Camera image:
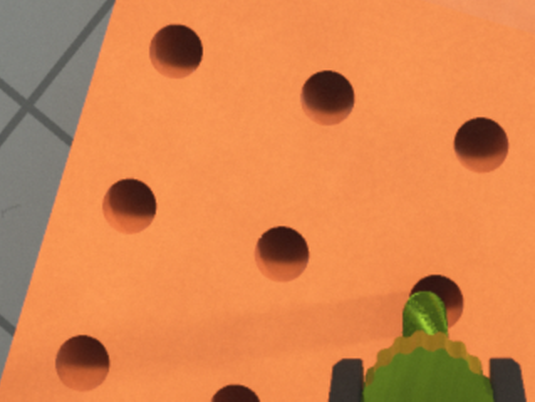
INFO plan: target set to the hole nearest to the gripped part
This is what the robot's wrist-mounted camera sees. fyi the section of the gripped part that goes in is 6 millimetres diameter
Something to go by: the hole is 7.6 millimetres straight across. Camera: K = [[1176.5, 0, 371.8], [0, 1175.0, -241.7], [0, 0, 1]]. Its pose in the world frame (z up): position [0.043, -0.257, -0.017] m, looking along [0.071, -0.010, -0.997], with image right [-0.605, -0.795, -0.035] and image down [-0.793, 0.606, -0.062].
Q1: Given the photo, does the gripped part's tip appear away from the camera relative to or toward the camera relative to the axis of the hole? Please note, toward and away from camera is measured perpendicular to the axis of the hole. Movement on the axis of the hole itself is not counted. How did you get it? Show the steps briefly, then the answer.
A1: Tip at (424, 313), hole at (436, 302)
Gap along the axis ≈ 1.3 mm
Pushed straight in, it lands at (424, 309)
Its miss has a component of 6.3 px away from the camera
Scale that way ≈ 7.52 px/mm
Offset = 6.3 / 7.52 = 0.8 mm
So: Away
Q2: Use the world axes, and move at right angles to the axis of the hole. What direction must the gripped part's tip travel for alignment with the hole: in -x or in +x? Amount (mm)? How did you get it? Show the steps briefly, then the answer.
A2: Move right ≈ 1.6 mm, along [-0.58, -0.82, 0.00]
Move away from the camera ≈ -0.8 mm, along [-0.82, 0.58, 0.00]
x: 1.6 × -0.58 + -0.8 × -0.82 = -0.3 mm
So: -x, 0.3 mm
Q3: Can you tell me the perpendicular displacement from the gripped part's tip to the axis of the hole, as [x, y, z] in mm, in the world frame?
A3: [-0.2, -1.8, 0.0]
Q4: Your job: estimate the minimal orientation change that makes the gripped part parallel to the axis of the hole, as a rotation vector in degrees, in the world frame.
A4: [-3, -5, 0]
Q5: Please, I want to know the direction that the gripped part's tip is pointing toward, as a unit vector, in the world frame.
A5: [-0.08, 0.06, -0.99]
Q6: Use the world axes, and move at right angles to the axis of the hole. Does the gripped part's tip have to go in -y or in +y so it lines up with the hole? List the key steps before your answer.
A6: Move right ≈ 1.6 mm, along [-0.58, -0.82, 0.00]
Move away from the camera ≈ -0.8 mm, along [-0.82, 0.58, 0.00]
y: 1.6 × -0.82 + -0.8 × 0.58 = -1.8 mm
So: -y
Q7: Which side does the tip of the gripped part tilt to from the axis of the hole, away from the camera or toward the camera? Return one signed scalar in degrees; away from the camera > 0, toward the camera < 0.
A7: 6
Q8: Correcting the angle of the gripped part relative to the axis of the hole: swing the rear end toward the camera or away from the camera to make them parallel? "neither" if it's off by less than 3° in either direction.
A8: Away
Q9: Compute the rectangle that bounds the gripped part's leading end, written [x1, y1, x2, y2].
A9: [403, 291, 446, 336]
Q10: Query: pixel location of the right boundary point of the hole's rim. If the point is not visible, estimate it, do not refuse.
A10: (463, 302)
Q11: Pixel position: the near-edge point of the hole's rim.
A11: (435, 274)
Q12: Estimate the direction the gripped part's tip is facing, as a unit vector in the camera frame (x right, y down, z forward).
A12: [0.04, 0.16, 0.99]
